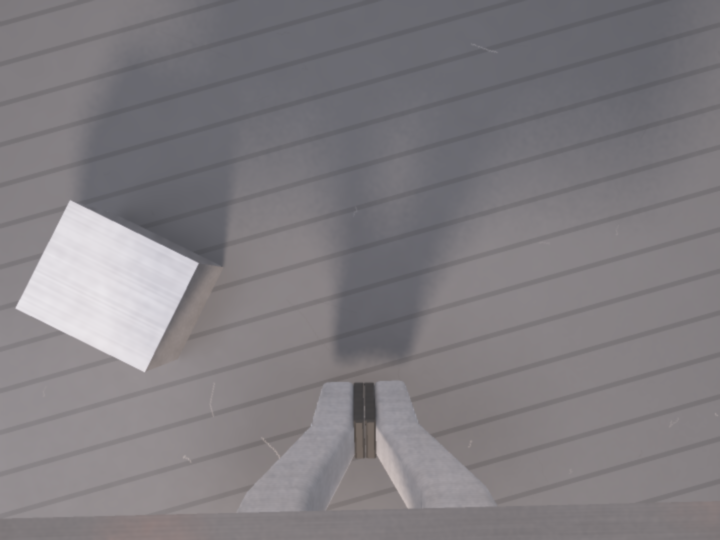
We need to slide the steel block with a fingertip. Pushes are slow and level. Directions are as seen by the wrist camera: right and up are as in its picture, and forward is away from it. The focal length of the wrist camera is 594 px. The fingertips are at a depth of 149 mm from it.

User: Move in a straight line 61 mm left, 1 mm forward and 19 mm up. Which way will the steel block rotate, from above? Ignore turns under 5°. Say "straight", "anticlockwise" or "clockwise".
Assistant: clockwise

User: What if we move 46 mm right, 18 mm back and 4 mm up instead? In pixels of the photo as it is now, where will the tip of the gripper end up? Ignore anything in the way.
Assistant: (575, 399)

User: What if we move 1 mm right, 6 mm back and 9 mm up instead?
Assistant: (368, 366)

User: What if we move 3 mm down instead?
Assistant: (364, 410)
